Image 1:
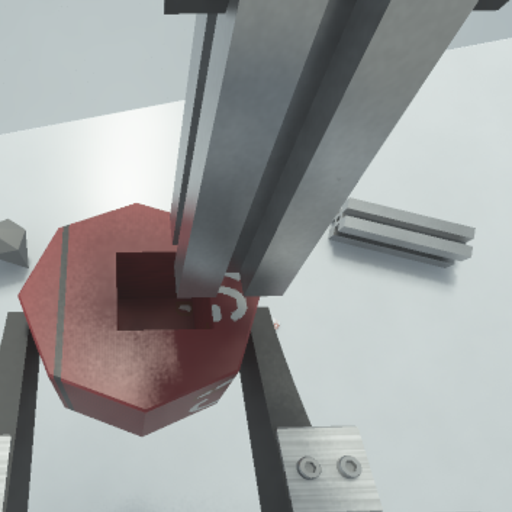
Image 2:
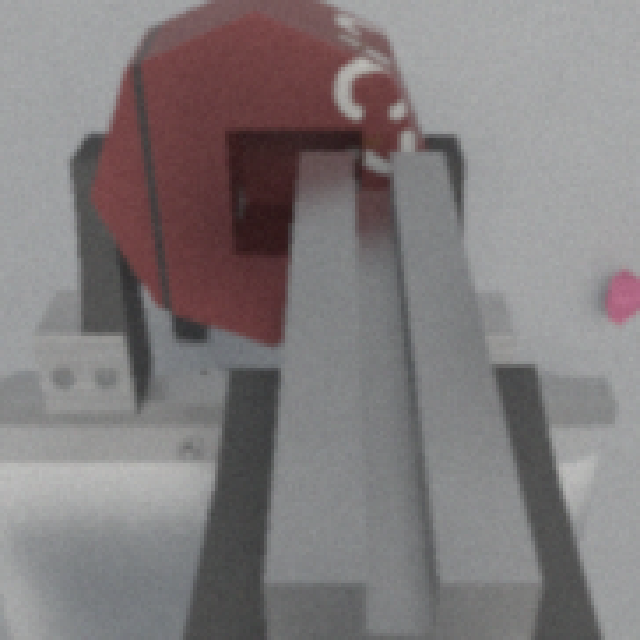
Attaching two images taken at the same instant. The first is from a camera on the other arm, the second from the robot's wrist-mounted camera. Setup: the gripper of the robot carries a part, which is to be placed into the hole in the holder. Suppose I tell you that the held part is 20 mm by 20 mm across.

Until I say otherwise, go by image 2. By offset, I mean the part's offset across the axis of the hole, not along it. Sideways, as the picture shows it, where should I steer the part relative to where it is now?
Further left

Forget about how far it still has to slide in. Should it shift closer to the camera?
No

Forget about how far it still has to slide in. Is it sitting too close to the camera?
Yes
